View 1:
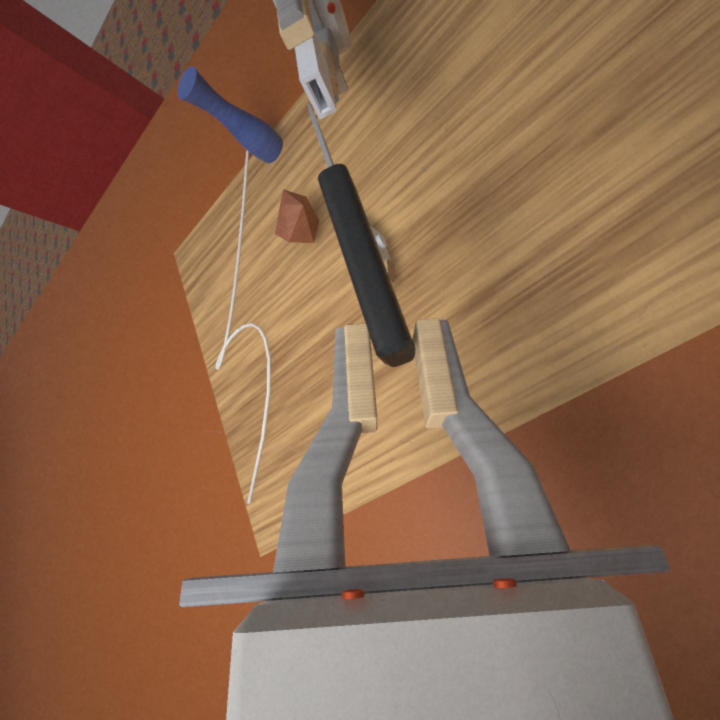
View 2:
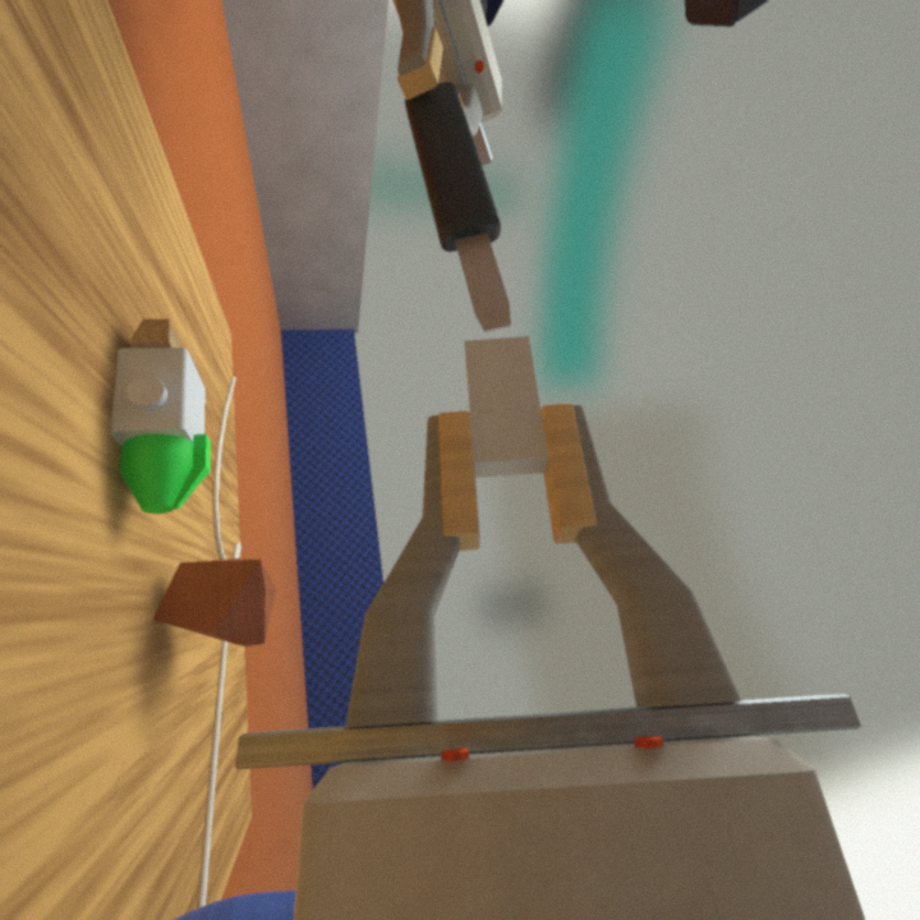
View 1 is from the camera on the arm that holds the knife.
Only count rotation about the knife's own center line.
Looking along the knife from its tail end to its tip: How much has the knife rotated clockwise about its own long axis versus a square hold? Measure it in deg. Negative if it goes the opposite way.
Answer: -15
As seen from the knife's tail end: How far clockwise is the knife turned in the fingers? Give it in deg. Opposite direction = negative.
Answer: -15
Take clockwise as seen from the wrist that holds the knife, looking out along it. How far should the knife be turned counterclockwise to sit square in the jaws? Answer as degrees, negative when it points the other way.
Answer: -15
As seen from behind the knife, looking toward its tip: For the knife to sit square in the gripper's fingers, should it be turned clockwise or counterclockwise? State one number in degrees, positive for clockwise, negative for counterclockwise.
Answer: 15
